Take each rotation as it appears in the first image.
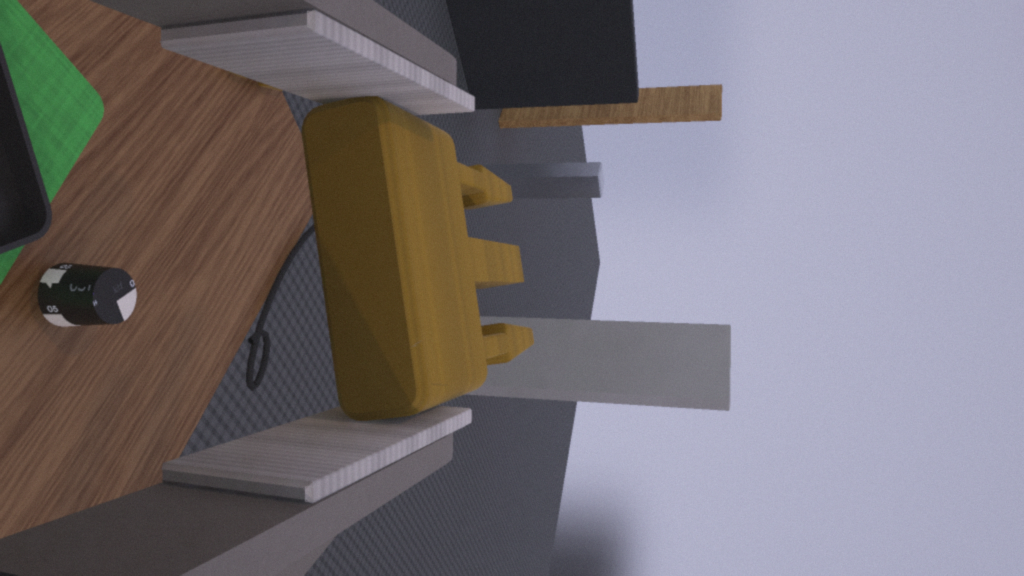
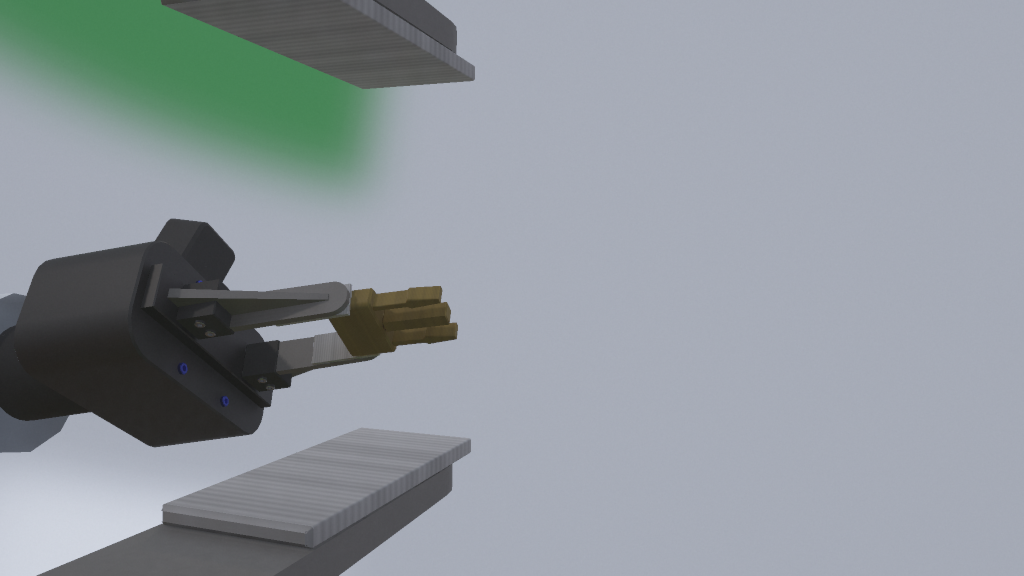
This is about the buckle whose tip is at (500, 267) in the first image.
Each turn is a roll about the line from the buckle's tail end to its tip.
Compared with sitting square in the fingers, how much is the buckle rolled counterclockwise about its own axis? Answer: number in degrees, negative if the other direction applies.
10.0
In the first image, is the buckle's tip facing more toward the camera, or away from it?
away
